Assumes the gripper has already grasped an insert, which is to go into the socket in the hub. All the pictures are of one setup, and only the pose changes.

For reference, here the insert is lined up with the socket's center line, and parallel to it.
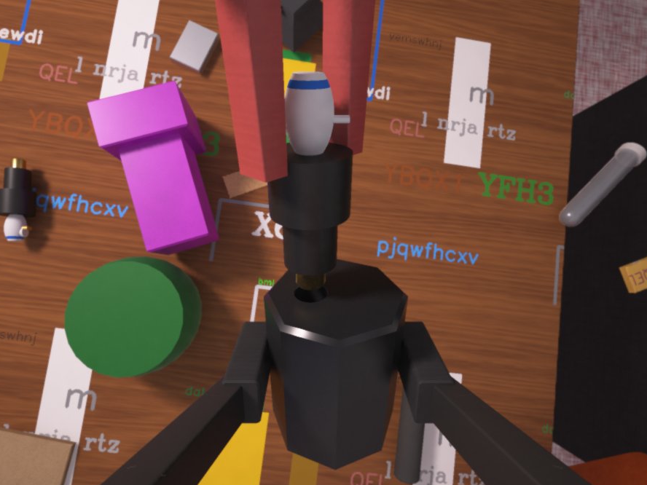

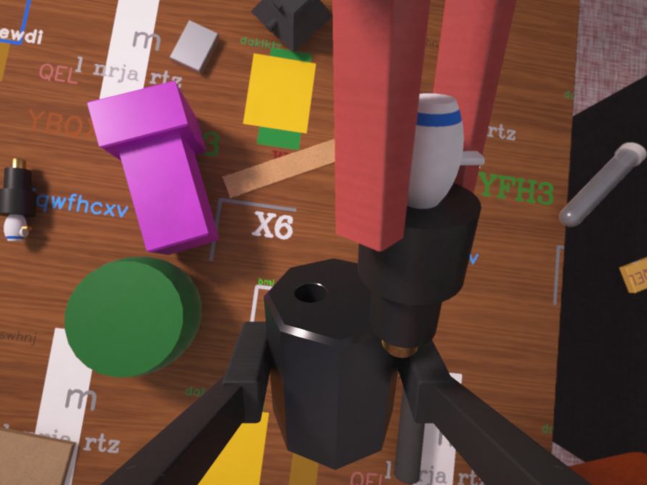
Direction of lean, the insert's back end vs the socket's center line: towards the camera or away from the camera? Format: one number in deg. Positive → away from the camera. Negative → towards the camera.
-5.2
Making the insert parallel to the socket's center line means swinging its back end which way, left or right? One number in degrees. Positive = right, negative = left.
0.8
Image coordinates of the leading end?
(399, 344)
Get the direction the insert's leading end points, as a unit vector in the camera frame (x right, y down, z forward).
[0.02, 0.84, 0.54]
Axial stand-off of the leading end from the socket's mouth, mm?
2 mm

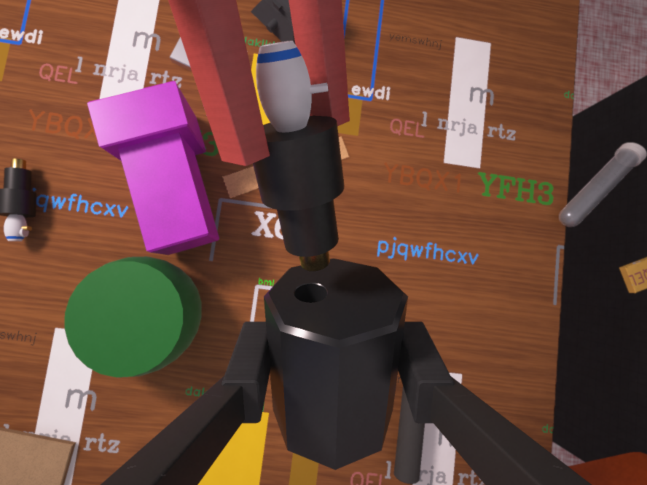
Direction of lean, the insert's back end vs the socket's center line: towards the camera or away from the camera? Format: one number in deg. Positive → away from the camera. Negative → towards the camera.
-2.5
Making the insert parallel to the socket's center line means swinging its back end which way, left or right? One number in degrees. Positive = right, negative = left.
8.3
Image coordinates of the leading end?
(315, 263)
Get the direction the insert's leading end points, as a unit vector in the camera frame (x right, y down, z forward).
[0.14, 0.85, 0.50]
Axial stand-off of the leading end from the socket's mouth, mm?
10 mm

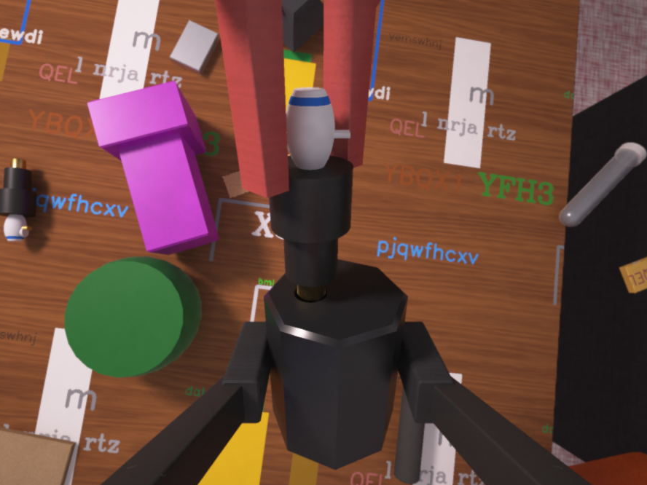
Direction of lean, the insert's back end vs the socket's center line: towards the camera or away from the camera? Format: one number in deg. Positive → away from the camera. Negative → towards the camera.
0.0
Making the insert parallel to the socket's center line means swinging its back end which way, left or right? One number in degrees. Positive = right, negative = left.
0.0
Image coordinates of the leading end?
(311, 292)
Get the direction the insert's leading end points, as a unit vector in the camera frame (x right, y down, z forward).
[0.00, 0.89, 0.46]
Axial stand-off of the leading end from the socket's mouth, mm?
0 mm

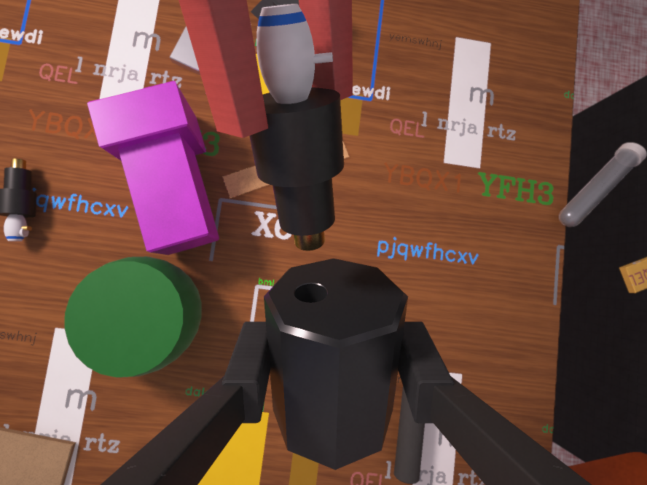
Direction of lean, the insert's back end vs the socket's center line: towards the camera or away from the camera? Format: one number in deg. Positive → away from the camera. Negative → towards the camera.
-6.0
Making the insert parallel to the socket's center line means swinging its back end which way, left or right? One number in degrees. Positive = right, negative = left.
5.5
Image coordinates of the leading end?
(310, 242)
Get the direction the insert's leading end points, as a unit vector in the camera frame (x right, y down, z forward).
[0.09, 0.83, 0.55]
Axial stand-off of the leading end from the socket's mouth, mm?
16 mm

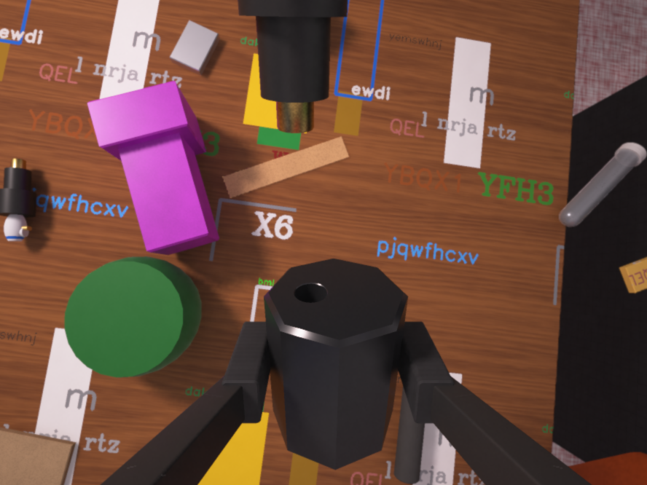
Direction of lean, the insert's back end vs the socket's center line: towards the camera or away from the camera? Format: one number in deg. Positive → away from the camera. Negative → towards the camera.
-3.4
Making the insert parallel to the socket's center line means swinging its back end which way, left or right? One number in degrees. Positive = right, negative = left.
-0.5
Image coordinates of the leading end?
(295, 128)
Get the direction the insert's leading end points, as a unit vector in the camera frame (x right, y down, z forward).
[-0.01, 0.86, 0.52]
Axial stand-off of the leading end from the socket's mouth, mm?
47 mm

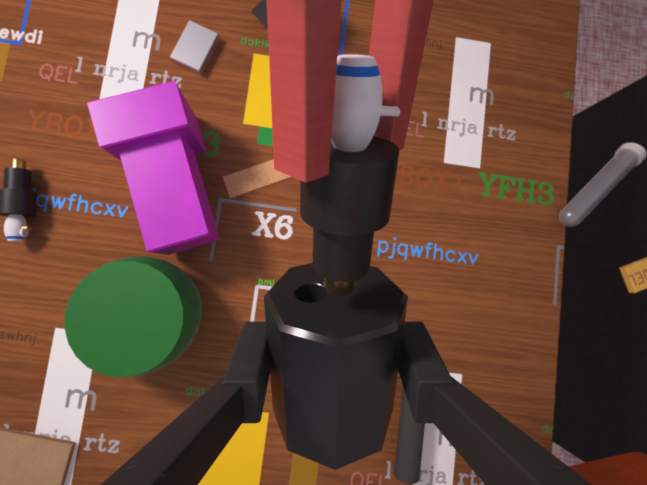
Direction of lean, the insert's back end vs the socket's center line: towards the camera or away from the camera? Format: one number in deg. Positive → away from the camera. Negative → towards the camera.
-3.6
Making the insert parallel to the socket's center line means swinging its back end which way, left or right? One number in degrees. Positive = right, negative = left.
-1.7
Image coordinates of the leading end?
(339, 286)
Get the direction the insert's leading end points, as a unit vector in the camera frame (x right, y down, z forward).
[-0.03, 0.85, 0.52]
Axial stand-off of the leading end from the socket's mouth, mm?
7 mm

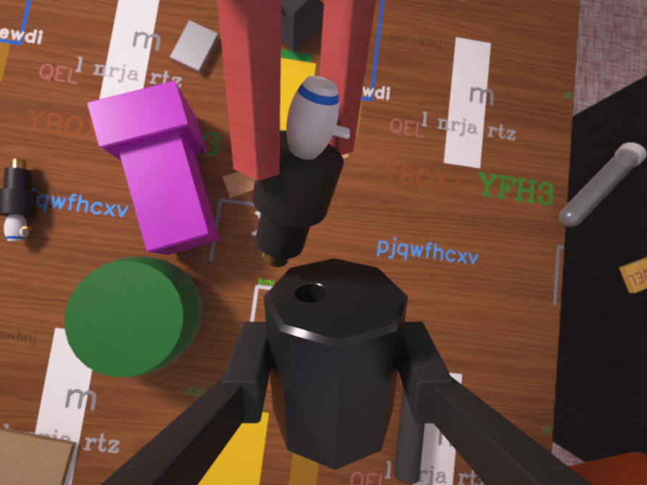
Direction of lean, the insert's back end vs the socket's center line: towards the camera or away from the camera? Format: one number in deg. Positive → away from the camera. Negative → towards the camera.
-14.2
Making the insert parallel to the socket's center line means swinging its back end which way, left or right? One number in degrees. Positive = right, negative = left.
-13.7
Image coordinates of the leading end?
(275, 258)
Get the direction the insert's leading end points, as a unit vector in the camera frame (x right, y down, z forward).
[-0.26, 0.73, 0.63]
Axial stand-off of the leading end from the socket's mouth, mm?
5 mm
